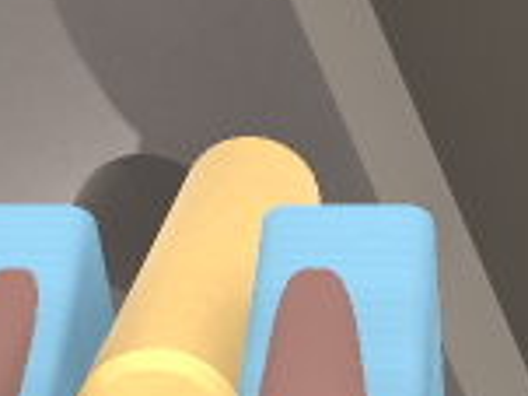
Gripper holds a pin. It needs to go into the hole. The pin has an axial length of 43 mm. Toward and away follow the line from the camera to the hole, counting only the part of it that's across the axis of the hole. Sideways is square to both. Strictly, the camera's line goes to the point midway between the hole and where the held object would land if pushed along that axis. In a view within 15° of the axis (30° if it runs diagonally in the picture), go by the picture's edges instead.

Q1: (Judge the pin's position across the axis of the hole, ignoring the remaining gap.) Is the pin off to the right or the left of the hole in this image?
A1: The right
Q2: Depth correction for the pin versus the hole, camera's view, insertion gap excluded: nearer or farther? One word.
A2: farther
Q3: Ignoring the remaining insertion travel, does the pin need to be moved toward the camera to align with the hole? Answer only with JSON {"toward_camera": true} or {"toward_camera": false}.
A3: {"toward_camera": false}
